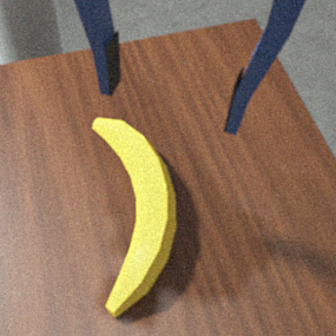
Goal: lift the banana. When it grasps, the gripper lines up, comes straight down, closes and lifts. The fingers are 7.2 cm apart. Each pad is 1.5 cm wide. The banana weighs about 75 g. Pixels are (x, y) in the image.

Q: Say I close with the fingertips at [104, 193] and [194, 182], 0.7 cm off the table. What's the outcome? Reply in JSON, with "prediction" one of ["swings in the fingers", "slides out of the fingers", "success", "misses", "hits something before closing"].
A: {"prediction": "success"}
